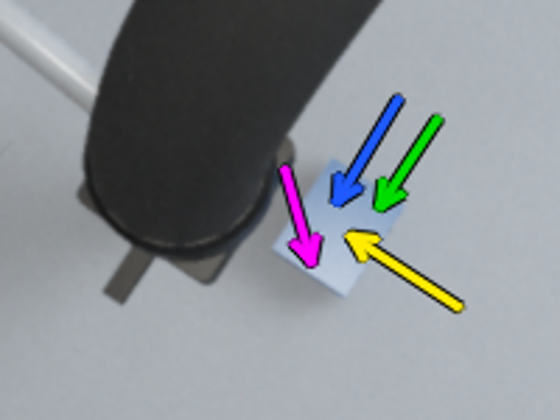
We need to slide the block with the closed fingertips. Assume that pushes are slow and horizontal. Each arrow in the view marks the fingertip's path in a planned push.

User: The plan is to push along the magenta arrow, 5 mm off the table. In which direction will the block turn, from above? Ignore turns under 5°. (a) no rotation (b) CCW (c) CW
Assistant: b
